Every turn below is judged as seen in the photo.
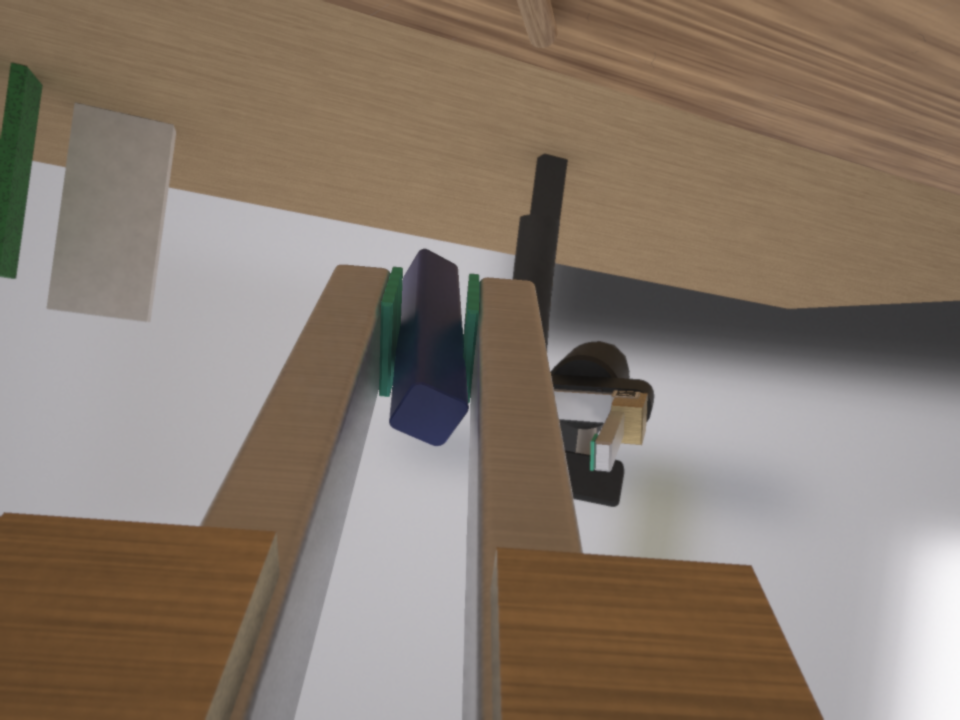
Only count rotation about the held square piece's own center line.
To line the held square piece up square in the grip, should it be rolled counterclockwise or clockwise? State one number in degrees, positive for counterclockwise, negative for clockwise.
26
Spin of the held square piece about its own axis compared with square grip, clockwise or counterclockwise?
clockwise
